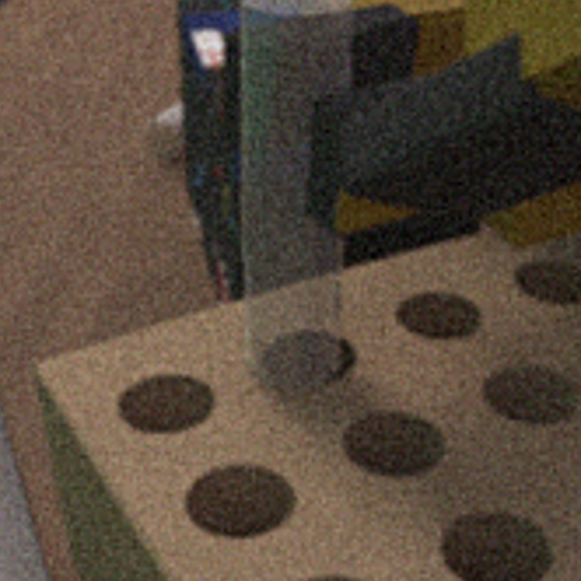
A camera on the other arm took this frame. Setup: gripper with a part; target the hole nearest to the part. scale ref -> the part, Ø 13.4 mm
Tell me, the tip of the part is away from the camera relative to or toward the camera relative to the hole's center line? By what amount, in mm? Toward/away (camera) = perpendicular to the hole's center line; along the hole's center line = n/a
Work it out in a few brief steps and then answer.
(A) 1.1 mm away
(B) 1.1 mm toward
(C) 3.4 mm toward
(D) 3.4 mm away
Tip at [291, 367], hole at [310, 355]
Gap along the axis ≈ 0.4 mm
Pushed straight in, it lands at [291, 369]
Its miss has a component of 13.2 px toward the camera
Scale that way ≈ 3.9 px/mm
Offset = 13.2 / 3.9 = 3.4 mm
=> C

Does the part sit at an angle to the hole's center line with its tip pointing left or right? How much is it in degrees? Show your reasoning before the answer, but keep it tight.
Tip at [291, 367]
50 mm back along its center line: [296, 38]
If it were straight, that would be at [290, 42]
The difference has a component of 6.0 px right
At about 8.13 px/mm, that's 6.0 / 8.13 = 0.7 mm
Its back end leans asin(0.7 / 50) = 1° that way, so its tip points left
=> 1 deg left
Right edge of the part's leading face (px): [332, 367]
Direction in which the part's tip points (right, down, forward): [-0.04, 0.72, 0.69]
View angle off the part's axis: 56 deg
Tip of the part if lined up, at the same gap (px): [310, 353]
